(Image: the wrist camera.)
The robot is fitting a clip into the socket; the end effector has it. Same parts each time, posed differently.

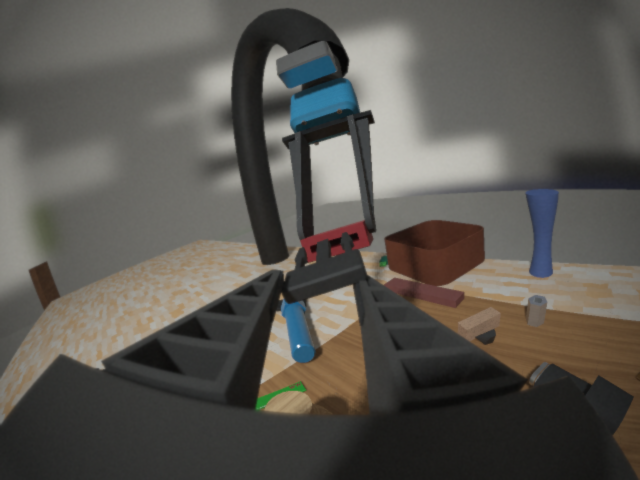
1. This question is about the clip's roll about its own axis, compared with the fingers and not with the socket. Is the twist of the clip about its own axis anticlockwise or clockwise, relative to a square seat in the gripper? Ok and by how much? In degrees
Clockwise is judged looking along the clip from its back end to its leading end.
Anticlockwise, 23 degrees
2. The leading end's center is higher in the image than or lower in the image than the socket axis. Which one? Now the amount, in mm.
Higher, 2.7 mm

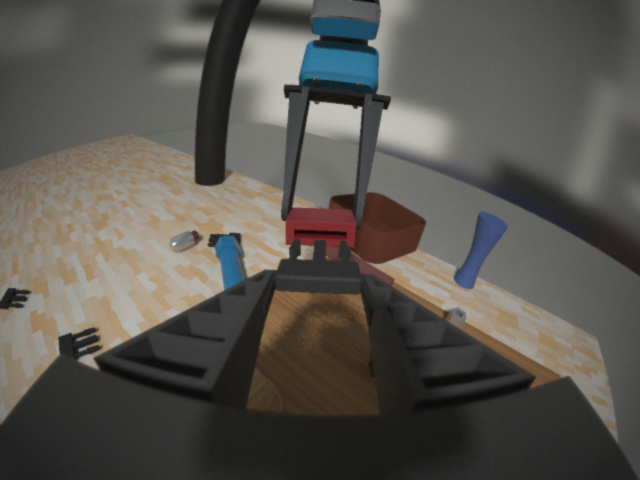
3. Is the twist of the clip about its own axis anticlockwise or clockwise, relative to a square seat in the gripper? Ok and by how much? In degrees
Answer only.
0 degrees
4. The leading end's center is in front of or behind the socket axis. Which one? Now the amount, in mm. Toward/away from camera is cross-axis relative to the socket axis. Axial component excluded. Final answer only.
0.0 mm

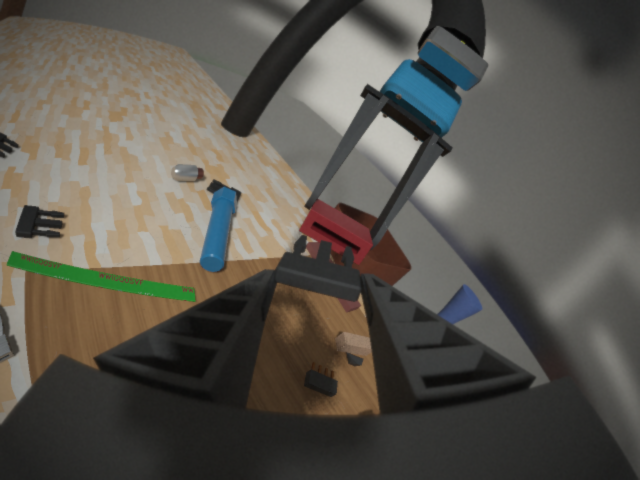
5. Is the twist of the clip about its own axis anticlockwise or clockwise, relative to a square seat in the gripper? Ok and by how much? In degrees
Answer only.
Clockwise, 11 degrees
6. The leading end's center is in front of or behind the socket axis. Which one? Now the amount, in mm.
Behind, 0.8 mm

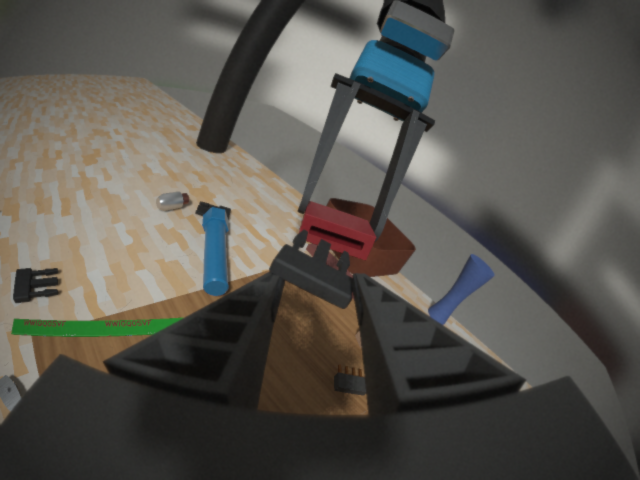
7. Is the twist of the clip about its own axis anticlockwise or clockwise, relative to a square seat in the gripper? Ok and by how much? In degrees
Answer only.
Clockwise, 24 degrees
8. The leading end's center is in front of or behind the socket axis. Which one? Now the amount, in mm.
Behind, 1.8 mm

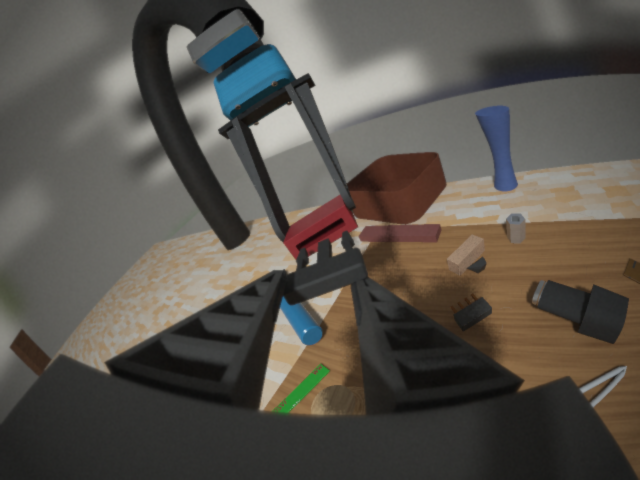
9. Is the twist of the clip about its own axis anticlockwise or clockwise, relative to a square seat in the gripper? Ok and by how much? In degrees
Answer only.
Anticlockwise, 26 degrees
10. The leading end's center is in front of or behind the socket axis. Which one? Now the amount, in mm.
Behind, 1.5 mm

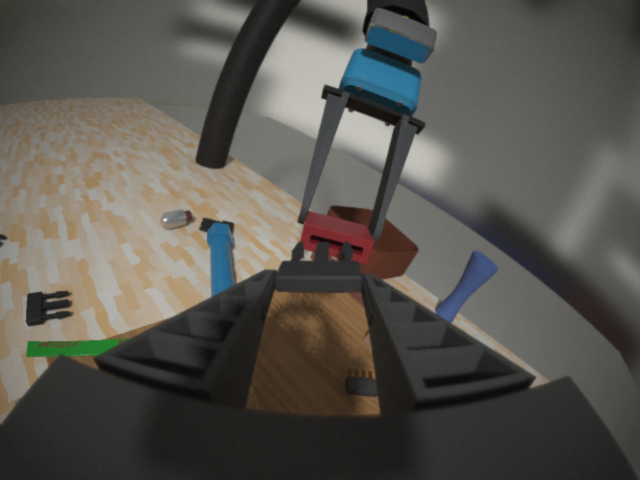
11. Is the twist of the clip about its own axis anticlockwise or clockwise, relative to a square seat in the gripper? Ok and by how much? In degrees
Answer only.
Anticlockwise, 4 degrees
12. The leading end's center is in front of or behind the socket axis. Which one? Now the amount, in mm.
In front, 3.4 mm
